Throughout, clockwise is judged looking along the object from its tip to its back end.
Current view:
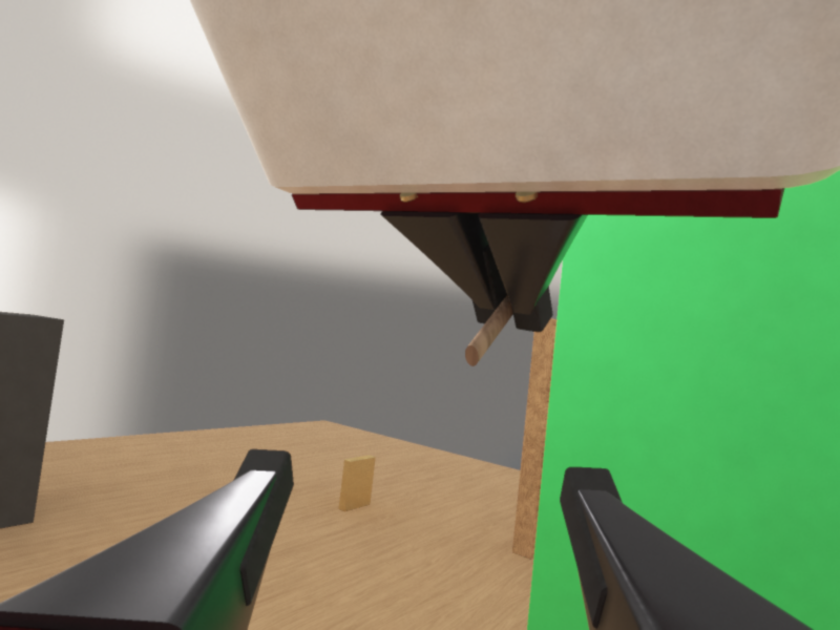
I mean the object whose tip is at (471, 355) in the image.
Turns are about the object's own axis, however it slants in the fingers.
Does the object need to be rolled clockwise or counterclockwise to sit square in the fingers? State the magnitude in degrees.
Counterclockwise, 16°

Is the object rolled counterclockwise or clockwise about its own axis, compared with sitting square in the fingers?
Clockwise
